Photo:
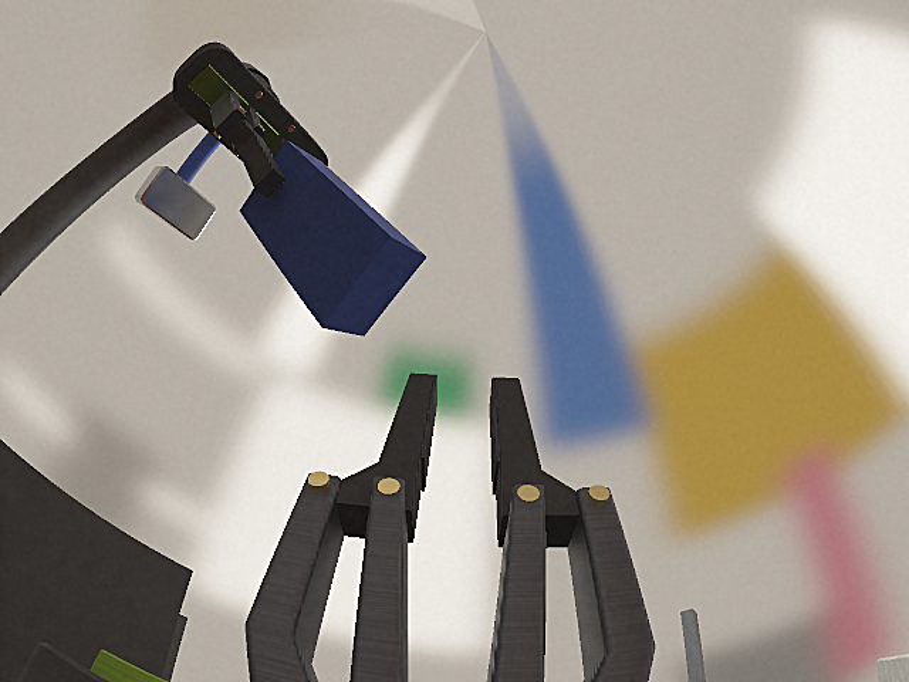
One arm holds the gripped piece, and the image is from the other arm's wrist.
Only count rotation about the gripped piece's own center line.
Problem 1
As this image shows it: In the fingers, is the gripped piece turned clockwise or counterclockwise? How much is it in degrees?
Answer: 11° counterclockwise

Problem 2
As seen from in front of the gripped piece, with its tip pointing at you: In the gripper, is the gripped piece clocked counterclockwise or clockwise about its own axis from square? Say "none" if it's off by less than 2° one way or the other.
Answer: counterclockwise

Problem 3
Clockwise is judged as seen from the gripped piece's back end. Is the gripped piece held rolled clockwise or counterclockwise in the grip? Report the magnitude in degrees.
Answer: 11° clockwise
